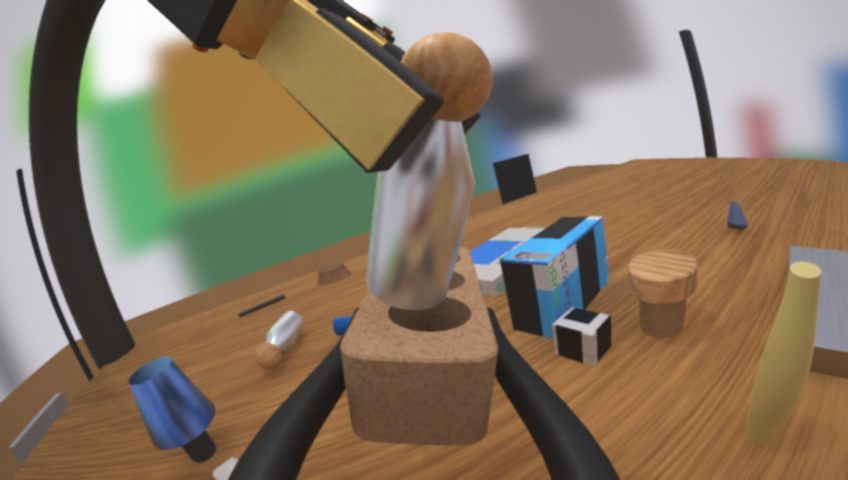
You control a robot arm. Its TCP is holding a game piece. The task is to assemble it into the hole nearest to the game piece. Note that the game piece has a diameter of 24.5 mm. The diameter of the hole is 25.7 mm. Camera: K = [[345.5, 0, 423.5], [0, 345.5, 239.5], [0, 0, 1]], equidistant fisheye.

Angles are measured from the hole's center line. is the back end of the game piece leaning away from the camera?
no
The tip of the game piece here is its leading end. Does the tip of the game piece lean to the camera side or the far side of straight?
It leans to the far side, by 15°.
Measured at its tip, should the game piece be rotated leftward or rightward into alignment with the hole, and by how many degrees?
Rightward, 10°
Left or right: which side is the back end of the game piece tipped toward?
Right
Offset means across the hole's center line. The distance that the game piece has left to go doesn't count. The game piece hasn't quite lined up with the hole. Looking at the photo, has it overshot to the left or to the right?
It has overshot to the left.
